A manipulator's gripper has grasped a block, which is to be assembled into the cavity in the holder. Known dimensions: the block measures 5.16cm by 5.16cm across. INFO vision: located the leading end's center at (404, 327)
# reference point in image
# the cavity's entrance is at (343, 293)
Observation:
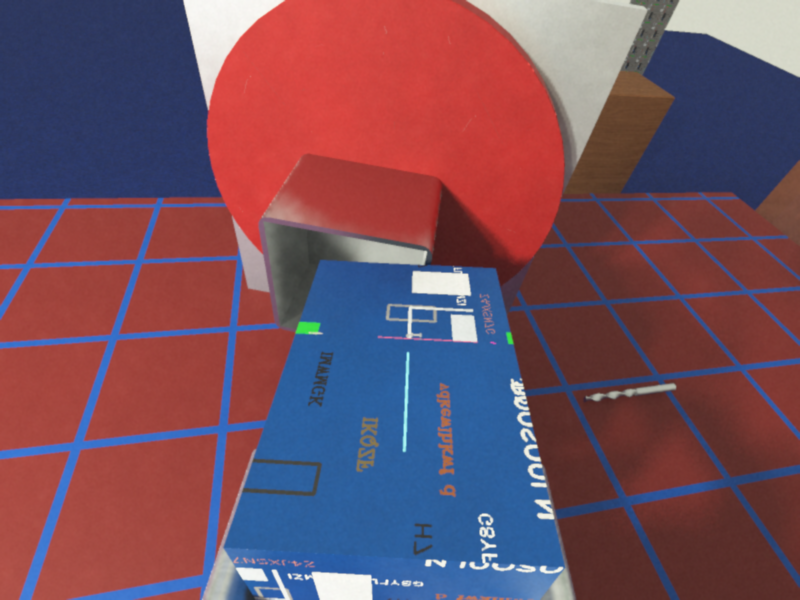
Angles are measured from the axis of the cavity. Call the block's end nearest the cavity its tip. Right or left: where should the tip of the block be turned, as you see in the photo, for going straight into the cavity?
right
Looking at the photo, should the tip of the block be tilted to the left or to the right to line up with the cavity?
To the right.
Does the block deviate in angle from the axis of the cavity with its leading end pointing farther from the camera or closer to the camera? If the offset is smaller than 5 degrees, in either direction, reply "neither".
farther
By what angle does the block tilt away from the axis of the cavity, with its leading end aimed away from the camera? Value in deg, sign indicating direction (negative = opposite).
8
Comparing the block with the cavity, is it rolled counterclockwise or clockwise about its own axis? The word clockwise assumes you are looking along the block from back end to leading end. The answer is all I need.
counterclockwise
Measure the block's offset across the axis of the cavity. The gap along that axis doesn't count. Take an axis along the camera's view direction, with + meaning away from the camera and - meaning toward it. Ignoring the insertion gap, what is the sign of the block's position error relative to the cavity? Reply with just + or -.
-
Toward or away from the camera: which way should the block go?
Away from the camera
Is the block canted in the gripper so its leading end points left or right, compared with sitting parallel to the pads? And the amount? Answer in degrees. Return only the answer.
0 degrees
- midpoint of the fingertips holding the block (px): (397, 461)
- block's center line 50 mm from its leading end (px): (397, 470)
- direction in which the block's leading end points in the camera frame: [0.04, -0.64, 0.77]
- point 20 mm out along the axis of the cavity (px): (330, 333)
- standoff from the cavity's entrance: 20.6 mm
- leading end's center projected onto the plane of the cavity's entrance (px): (412, 285)
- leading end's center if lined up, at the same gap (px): (329, 334)
